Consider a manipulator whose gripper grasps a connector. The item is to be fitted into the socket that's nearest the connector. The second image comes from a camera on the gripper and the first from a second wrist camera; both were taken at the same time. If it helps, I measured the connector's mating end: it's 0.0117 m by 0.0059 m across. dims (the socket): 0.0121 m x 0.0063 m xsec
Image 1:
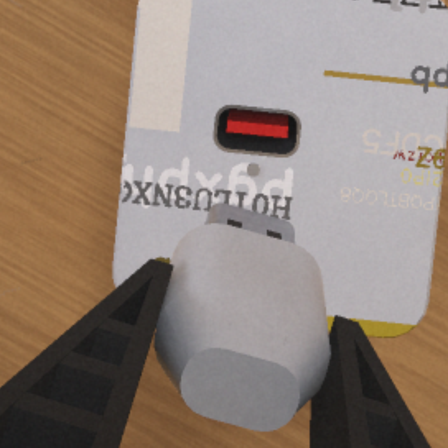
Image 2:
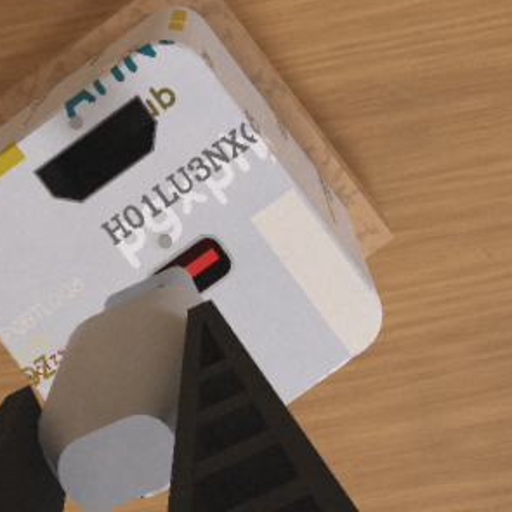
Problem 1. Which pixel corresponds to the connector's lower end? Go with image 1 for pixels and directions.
[248, 231]
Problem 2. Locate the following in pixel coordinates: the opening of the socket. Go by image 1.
[257, 131]
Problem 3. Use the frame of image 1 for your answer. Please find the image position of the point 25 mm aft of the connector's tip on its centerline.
[241, 357]
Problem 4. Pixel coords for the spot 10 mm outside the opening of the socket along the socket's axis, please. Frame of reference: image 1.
[254, 157]
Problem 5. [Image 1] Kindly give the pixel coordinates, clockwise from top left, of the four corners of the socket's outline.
[219, 106], [298, 115], [294, 155], [215, 147]
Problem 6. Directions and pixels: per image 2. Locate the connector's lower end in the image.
[152, 301]
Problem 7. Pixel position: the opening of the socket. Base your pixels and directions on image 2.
[190, 273]
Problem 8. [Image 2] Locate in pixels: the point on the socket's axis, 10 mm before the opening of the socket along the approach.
[187, 308]
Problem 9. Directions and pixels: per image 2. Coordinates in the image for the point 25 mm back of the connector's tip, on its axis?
[125, 430]
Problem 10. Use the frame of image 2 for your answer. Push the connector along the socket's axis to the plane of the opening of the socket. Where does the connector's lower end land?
[161, 238]
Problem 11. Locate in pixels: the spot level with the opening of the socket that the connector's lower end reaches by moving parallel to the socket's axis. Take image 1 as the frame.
[254, 172]
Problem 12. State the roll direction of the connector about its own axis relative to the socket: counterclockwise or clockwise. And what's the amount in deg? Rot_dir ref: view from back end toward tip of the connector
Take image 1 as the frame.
Clockwise, 10.7°
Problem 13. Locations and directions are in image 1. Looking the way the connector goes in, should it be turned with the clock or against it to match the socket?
Against it
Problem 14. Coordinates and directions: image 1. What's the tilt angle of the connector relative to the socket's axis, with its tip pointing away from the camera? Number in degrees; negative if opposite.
-1.0
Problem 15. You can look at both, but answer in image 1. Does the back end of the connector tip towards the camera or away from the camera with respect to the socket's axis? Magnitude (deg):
Away, 1.0°
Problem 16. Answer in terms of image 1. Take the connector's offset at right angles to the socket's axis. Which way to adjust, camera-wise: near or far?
Near.
